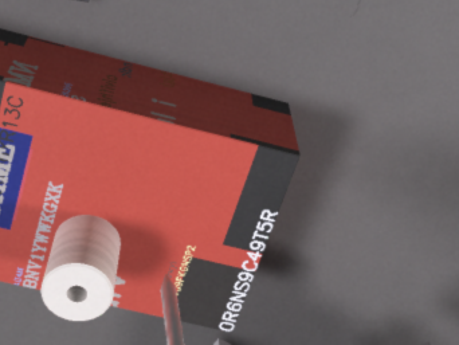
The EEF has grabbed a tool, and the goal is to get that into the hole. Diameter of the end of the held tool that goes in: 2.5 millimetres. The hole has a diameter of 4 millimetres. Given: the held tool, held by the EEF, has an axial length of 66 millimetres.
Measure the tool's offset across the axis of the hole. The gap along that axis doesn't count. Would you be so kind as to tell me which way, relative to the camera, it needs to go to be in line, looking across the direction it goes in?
Away from the camera

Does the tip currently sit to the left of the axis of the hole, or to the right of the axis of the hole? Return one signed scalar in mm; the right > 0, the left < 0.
15.2
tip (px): (166,274)
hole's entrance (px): (77,294)
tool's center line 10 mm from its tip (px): (171,316)
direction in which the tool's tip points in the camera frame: [-0.14, -0.37, 0.92]
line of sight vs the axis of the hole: 41 deg
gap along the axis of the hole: 12.3 mm
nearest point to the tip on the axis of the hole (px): (67,342)
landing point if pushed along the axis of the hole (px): (168,229)
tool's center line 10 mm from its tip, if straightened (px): (163,317)
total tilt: 7 deg
